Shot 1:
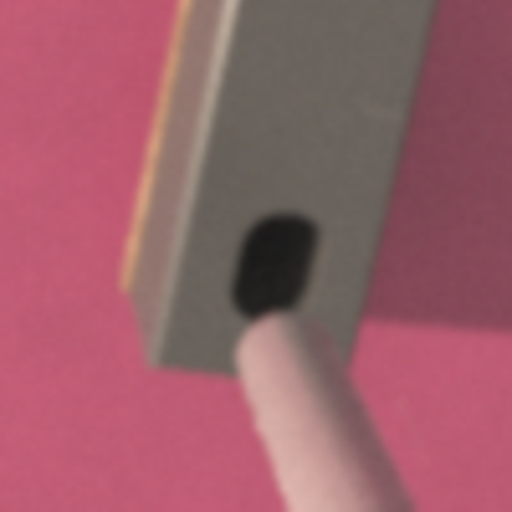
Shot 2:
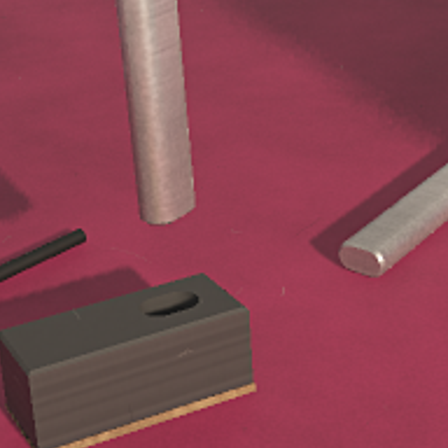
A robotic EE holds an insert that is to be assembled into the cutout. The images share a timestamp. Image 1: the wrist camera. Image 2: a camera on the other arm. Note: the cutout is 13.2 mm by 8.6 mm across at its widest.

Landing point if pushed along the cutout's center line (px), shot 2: [175, 308]
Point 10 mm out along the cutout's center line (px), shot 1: [298, 315]
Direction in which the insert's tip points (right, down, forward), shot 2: [0.10, 0.92, 0.38]
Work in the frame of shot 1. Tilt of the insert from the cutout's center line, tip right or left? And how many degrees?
0 degrees
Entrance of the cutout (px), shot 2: [169, 303]
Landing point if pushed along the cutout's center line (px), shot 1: [250, 268]
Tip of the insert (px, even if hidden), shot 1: [292, 372]
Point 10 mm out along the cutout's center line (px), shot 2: [165, 260]
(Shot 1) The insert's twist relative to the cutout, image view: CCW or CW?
CCW
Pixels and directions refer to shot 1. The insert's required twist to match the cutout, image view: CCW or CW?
CW
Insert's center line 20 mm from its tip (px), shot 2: [158, 120]
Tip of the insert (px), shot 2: [167, 214]
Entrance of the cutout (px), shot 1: [278, 270]
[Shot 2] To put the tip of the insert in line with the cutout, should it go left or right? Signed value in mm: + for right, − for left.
-1
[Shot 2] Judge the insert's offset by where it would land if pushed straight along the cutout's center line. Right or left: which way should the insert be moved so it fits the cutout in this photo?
left
